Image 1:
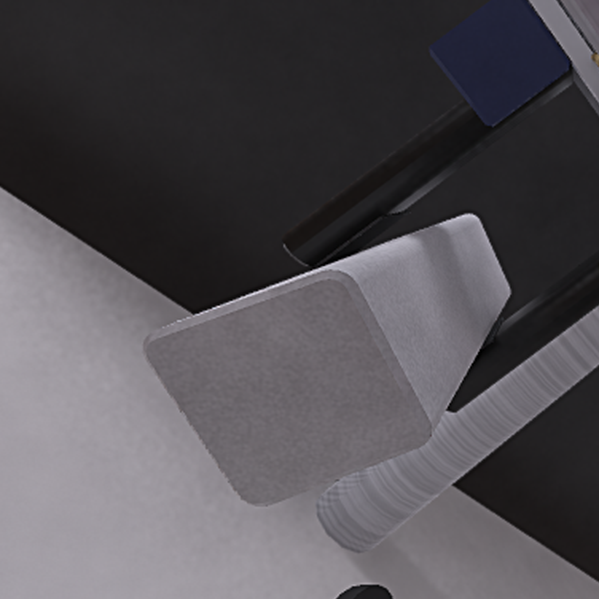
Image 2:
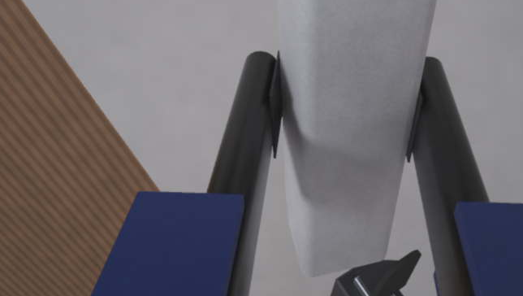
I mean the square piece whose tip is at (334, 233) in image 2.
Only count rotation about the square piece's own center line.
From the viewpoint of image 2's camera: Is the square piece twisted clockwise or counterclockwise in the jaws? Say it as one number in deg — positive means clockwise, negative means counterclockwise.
-17
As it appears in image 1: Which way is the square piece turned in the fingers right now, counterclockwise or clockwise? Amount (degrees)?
17° clockwise
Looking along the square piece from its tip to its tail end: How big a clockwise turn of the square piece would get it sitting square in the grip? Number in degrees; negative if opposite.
-17
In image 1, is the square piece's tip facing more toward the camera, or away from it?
toward
